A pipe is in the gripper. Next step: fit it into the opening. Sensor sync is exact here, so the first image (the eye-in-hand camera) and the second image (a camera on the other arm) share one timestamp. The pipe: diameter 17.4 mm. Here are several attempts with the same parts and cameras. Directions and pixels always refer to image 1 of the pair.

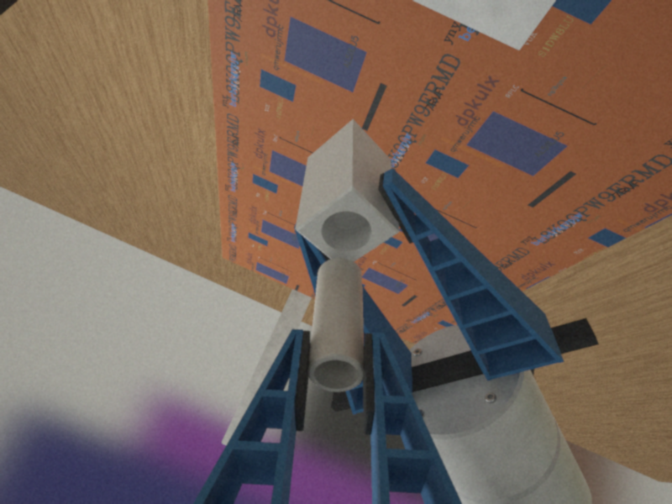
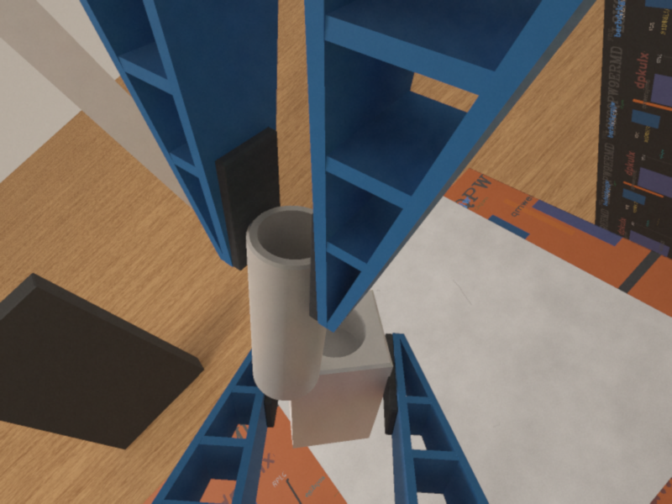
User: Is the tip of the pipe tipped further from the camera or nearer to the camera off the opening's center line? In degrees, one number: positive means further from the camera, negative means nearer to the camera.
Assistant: 4
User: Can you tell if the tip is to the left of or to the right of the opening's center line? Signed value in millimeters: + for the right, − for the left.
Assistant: -1.9
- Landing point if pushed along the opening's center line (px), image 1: (340, 270)

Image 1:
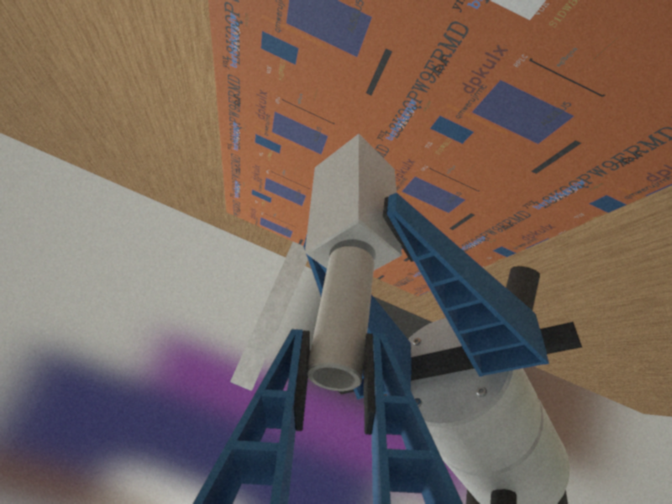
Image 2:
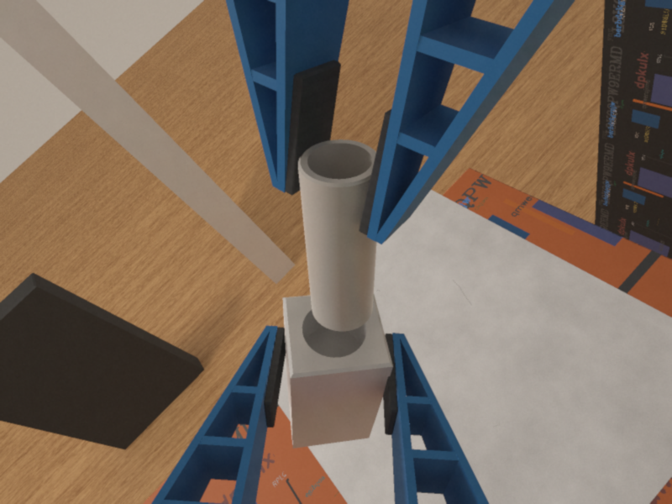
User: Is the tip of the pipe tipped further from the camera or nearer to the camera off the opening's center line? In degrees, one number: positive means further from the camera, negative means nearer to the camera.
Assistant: 0
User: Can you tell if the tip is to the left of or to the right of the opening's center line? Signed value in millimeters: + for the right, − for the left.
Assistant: -0.3
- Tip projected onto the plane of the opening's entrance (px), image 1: (352, 249)

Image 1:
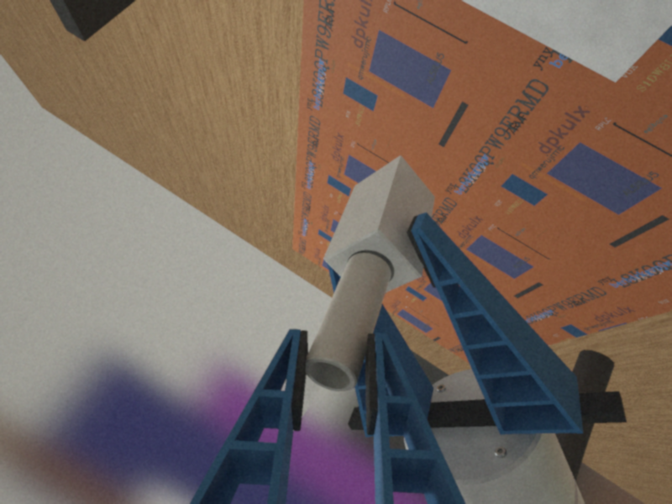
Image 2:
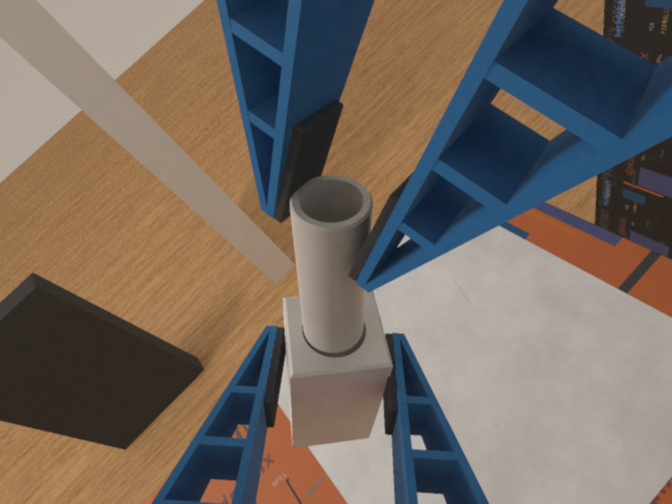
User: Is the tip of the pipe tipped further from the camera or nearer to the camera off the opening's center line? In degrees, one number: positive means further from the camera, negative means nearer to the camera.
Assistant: -3
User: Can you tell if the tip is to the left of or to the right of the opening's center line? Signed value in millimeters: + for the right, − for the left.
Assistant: -0.4
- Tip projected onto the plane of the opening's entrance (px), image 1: (369, 268)

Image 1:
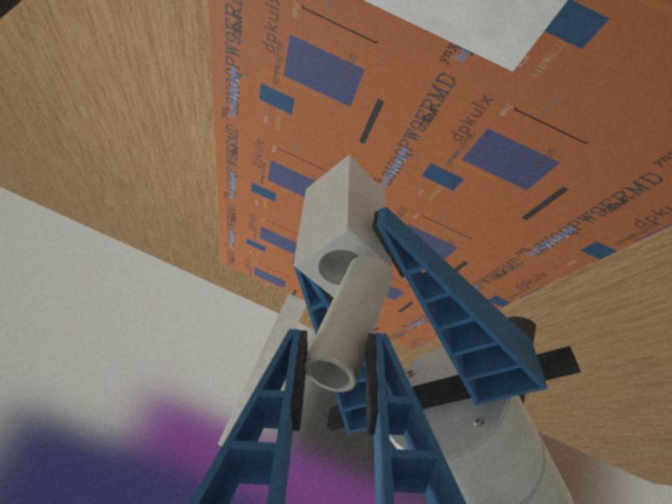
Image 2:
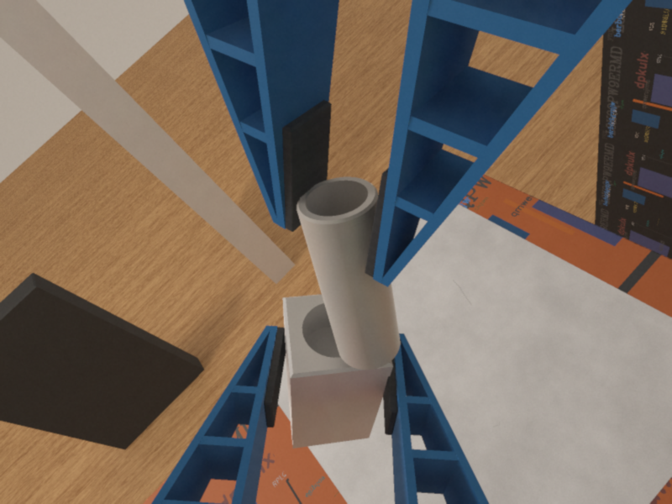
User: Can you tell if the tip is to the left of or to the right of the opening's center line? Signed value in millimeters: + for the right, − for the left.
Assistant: 11.2
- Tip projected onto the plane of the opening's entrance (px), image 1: (370, 268)

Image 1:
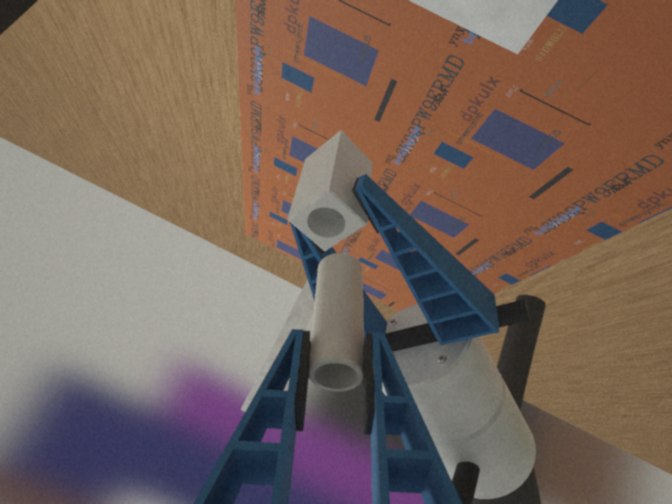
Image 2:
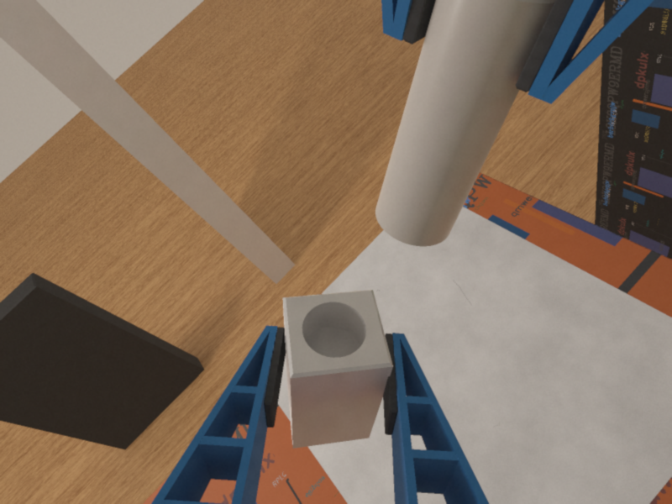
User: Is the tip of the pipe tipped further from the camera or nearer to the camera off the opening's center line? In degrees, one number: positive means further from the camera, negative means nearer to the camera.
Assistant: 3
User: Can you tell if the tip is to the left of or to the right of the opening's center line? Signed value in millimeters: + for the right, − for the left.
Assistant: 9.4
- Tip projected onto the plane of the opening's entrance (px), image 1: (349, 205)

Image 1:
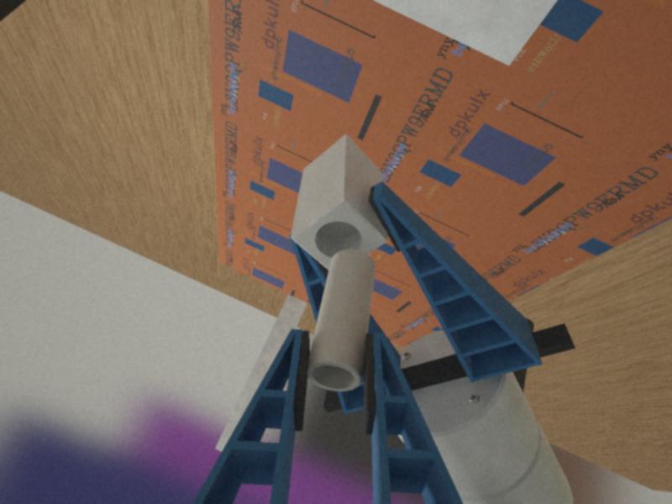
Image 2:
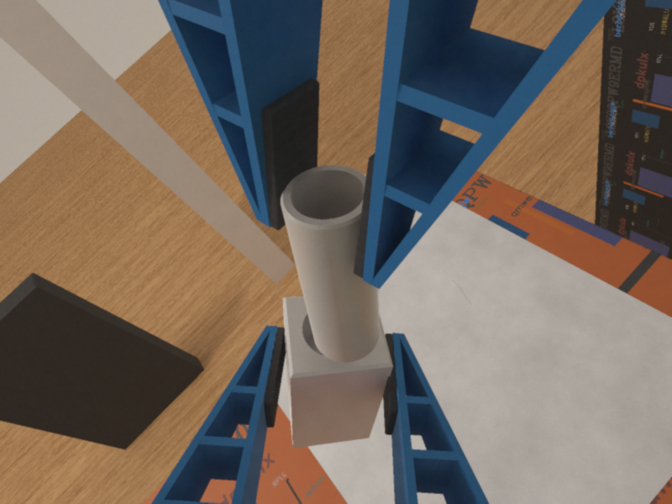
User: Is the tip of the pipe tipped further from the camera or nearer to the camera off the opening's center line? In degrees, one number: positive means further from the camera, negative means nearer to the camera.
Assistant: -5
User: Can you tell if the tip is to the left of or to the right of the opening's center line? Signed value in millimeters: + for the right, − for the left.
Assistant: 6.1
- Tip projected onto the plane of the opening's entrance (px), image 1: (353, 249)
